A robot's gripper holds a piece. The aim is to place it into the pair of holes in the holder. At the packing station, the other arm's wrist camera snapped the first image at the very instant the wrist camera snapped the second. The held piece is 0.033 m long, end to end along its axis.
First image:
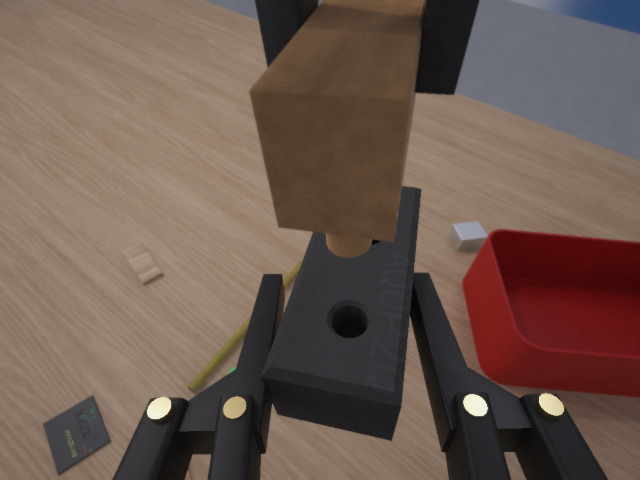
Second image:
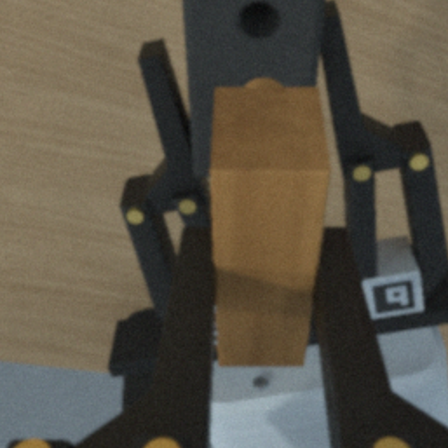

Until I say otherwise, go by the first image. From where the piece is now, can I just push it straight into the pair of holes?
Yes. It's lined up and straight, so slide it straight in.
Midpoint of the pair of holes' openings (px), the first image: [360, 270]
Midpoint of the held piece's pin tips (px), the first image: [362, 192]
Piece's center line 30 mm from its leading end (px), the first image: [365, 34]
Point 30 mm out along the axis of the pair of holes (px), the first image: [362, 177]
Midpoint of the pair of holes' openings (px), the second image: [258, 81]
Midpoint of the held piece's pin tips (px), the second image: [261, 156]
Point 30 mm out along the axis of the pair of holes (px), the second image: [261, 168]
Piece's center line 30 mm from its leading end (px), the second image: [264, 273]
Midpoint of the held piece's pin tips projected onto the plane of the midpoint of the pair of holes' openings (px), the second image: [258, 81]
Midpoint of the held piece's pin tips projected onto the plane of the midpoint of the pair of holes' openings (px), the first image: [360, 270]

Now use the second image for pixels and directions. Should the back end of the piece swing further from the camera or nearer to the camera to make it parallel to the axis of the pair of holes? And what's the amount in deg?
0°
